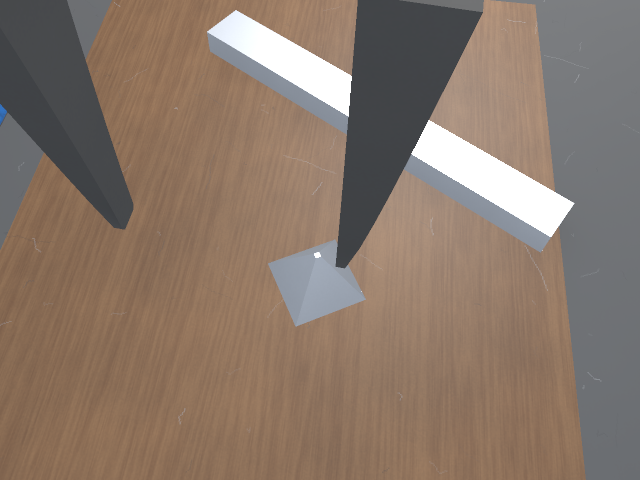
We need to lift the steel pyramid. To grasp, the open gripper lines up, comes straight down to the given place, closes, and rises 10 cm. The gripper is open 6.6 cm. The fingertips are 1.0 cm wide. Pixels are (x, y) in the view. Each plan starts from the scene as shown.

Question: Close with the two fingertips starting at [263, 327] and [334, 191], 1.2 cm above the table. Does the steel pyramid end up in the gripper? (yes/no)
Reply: no

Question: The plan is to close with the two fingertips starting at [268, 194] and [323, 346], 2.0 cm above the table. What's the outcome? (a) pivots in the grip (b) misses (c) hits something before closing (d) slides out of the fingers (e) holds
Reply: b
